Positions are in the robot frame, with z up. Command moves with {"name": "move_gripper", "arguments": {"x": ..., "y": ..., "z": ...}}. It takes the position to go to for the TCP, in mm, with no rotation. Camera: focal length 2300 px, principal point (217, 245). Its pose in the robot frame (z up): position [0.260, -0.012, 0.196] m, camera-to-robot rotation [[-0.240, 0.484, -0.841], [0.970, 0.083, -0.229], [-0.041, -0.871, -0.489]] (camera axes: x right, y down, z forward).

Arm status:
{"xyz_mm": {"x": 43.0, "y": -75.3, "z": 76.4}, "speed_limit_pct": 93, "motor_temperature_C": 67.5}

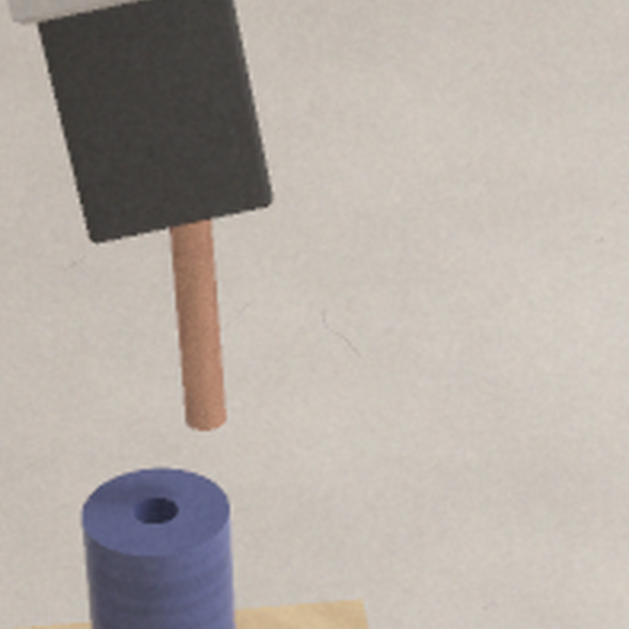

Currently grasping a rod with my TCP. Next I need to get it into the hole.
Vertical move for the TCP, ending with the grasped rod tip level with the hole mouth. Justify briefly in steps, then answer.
Now at {"x": 43.0, "y": -75.3, "z": 76.4}
Move by {"x": 0.0, "y": 0.0, "z": -10.1}
x: 43.0 + 0.0 = 43.0
y: -75.3 + 0.0 = -75.3
z: 76.4 - 10.1 = 66.3
So: {"name": "move_gripper", "arguments": {"x": 43.0, "y": -75.3, "z": 66.3}}
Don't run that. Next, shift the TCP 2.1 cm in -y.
{"name": "move_gripper", "arguments": {"x": 43.0, "y": -96.3, "z": 76.4}}
